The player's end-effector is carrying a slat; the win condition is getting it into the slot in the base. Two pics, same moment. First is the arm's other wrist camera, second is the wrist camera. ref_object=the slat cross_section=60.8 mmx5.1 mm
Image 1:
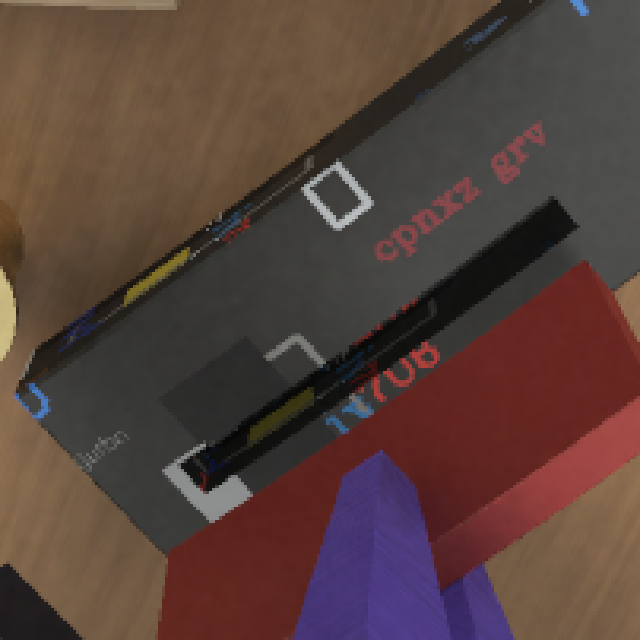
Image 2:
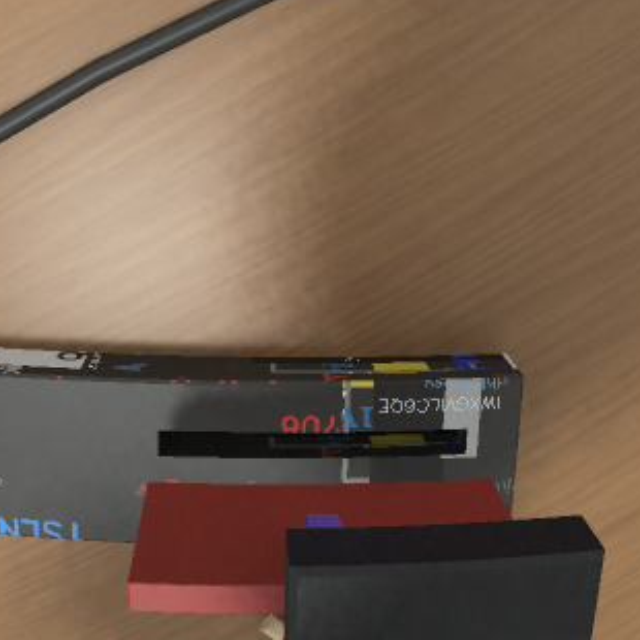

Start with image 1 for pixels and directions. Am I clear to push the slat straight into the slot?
Yes. It's lined up and straight, so guide it straight in.
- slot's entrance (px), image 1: (375, 352)
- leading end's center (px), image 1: (385, 428)
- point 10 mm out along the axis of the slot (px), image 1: (379, 384)
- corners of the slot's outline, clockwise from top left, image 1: (177, 465), (552, 195), (579, 227), (205, 494)
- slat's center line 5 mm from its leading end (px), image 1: (388, 447)
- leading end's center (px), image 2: (321, 496)
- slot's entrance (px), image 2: (313, 445)
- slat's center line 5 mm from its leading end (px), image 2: (323, 508)
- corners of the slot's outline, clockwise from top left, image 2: (157, 430), (467, 428), (465, 454), (158, 456)
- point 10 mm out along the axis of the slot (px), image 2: (317, 466)
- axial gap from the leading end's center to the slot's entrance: 22.8 mm
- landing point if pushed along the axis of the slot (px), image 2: (312, 445)
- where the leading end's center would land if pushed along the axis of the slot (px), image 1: (376, 351)
